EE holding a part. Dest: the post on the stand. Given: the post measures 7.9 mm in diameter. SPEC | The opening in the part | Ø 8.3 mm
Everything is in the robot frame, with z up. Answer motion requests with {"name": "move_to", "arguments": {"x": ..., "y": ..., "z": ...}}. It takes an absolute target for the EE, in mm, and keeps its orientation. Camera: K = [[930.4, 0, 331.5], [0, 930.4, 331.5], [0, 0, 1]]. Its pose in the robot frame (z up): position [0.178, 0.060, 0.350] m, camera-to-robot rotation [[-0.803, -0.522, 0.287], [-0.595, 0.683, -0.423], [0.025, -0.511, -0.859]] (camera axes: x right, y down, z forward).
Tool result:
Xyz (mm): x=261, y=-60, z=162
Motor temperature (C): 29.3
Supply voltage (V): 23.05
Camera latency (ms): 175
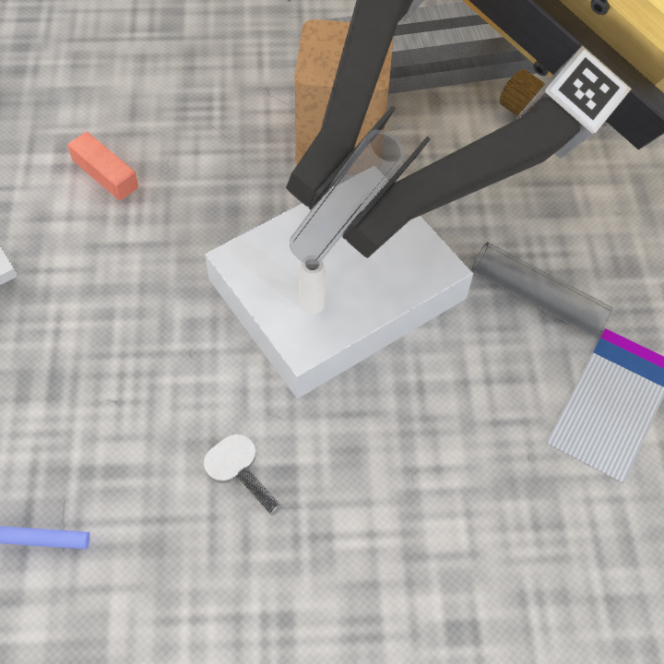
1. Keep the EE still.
{"name": "move_to", "arguments": {"x": 261, "y": -60, "z": 162}}
